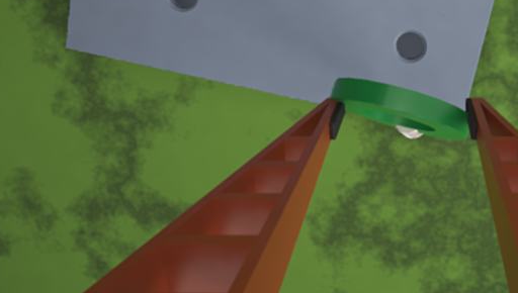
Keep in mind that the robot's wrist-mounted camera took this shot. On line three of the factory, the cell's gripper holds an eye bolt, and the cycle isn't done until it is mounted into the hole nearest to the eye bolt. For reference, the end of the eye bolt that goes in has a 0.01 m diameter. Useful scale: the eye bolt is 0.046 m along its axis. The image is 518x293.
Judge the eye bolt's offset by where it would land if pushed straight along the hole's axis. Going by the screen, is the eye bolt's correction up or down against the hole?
The correction is up on the screen.

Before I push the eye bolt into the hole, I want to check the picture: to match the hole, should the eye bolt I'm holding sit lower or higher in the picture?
higher

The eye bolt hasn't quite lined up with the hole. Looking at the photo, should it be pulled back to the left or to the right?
It should be pulled back to the left.

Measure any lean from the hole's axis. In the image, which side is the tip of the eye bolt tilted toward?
Right

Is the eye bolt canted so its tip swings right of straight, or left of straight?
Right
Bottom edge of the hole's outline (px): (410, 60)

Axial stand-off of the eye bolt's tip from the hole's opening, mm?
Unclear from nearly end-on: about 5 to 24 mm. A side view would help.
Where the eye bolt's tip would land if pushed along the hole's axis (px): (413, 111)
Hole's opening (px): (410, 46)
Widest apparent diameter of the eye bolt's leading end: 28 px
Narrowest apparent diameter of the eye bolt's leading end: 27 px
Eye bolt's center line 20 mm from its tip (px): (403, 113)
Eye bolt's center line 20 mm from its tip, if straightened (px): (412, 146)

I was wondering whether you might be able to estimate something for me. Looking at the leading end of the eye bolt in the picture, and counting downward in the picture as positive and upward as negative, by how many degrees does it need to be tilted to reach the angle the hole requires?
-28.7°
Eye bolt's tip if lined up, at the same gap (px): (409, 53)
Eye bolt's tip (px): (413, 124)
